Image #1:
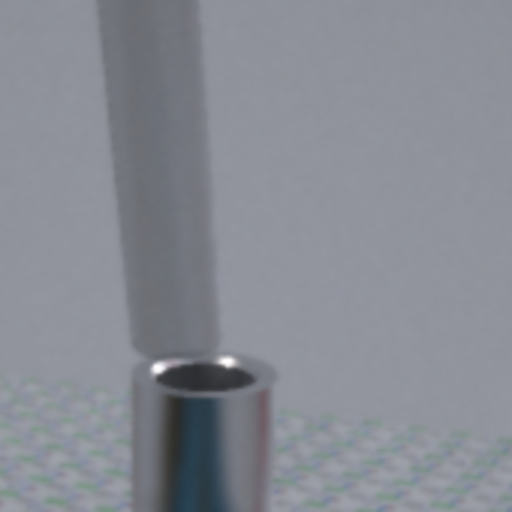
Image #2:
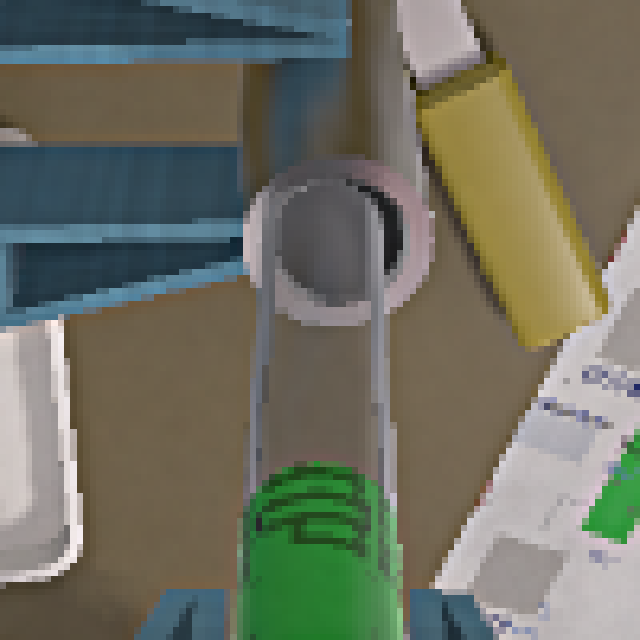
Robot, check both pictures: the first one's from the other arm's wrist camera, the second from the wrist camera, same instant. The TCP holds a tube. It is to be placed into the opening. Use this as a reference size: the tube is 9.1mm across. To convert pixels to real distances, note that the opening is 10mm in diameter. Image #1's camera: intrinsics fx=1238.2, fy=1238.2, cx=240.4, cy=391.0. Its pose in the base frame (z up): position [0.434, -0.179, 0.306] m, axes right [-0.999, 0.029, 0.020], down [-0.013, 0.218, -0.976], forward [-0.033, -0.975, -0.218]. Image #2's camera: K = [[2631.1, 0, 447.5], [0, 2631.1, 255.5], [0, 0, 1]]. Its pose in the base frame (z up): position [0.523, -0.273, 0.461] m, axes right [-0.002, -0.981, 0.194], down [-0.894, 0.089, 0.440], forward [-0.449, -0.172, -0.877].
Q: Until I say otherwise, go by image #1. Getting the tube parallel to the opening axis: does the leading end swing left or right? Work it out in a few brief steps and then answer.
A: Leading end at (177, 346)
20 mm back along its center line: (160, 142)
If it were straight, that would be at (180, 140)
The difference has a component of 19.7 px left
At about 10.8 px/mm, that's 19.7 / 10.8 = 1.8 mm
Its back end leans asin(1.8 / 20) = 5° that way, so its leading end points right
Final answer: Left

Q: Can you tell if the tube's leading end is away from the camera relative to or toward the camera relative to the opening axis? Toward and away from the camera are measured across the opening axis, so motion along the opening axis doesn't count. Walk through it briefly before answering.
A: Image #1: leading end at (177, 346), opening at (204, 373)
Image #2: leading end at (322, 229), opening at (338, 242)
Let g be the gap along the axis, d the offset away from image #1's camera, and s the offset to the right in image #1
s ≈ -2.7 mm
In image #1 it looks 2.6 mm out along the axis: 0.95 g + 0.32 d = 2.6
In image #2 it looks -1.1 mm across the axis (right is positive): 1.0 d - 0.05 s = -1.1
Solving: g = 3.2 mm, d = -1.2 mm
Final answer: Toward

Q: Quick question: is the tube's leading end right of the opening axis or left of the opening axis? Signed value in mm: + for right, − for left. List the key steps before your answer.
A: Leading end at (177, 346), opening at (204, 373)
Gap along the axis ≈ 3.2 mm
Pushed straight in, it lands at (177, 376)
Its miss has a component of 27.4 px left
Scale that way ≈ 10.03 px/mm
Offset = 27.4 / 10.03 = 2.7 mm
Final answer: -2.7

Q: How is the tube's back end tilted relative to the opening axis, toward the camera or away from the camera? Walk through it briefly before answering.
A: If it were straight, the tube would be seen about 73° from end-on
It's seen about 71° from end-on
Its back end leans 73 - 71 = 2° toward the camera, so its leading end points away from the camera
Final answer: Toward

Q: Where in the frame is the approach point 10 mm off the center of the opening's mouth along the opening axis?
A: (206, 276)

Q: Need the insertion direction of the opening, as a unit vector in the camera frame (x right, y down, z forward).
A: [-0.03, 0.94, 0.33]

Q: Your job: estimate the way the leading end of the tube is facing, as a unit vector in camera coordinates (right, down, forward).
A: [0.06, 0.93, 0.37]

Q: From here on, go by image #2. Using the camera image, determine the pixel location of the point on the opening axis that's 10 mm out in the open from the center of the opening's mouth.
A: (343, 303)

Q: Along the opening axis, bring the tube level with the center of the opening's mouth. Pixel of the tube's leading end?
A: (320, 211)

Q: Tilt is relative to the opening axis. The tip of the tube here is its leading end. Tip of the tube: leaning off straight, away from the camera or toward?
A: Away

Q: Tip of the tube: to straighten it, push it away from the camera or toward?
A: Toward
